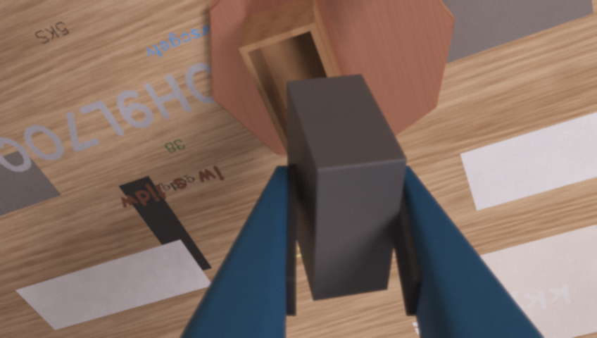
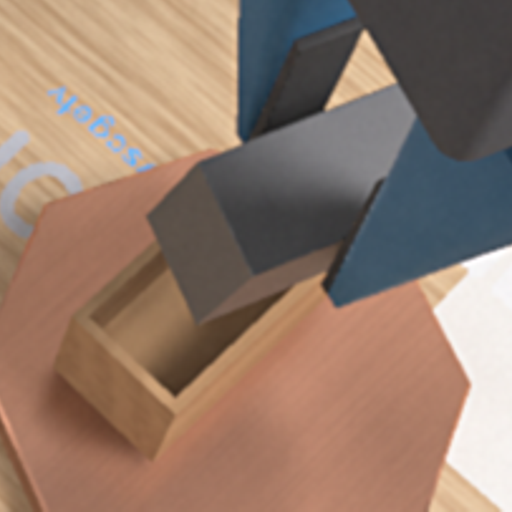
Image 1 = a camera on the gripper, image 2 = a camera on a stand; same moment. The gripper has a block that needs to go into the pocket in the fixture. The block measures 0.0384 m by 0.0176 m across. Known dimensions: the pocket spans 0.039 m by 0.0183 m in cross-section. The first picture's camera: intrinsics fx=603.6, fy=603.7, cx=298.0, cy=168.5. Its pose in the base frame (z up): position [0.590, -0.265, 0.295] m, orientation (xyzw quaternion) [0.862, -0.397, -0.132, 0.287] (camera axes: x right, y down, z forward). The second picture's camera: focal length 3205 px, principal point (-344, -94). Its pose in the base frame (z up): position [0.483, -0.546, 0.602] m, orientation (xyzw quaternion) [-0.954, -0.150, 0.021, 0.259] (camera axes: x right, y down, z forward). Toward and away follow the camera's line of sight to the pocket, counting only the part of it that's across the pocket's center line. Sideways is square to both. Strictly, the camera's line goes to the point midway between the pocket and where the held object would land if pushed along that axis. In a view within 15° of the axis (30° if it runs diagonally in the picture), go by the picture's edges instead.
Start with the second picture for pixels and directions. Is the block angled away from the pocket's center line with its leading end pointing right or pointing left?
left
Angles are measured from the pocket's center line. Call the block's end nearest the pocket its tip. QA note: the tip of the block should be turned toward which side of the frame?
Right
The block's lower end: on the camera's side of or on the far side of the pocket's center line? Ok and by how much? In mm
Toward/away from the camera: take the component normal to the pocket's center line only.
camera's side, 0.2 mm
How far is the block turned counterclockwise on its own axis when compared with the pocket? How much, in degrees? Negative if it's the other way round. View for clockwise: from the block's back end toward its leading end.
-20
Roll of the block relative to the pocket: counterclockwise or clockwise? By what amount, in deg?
clockwise, 20°
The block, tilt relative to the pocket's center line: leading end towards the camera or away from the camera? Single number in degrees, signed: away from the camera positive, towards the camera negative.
9
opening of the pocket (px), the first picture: (302, 100)
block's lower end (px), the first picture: (321, 144)
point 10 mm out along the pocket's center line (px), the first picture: (302, 118)
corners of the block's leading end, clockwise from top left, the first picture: (286, 80), (361, 73), (351, 197), (287, 205)
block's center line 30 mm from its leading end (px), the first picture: (352, 227)
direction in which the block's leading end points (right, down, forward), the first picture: [-0.19, -0.62, 0.76]
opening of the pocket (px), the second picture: (215, 279)
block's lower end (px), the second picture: (285, 224)
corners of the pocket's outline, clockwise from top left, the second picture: (88, 316), (255, 163), (341, 242), (175, 399)
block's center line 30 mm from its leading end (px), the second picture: (341, 174)
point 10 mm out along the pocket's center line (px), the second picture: (228, 253)
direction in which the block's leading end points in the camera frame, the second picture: [-0.08, 0.33, 0.94]
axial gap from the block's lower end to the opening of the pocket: 27.2 mm
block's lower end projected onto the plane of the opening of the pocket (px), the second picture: (249, 296)
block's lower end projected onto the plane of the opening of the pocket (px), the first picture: (318, 90)
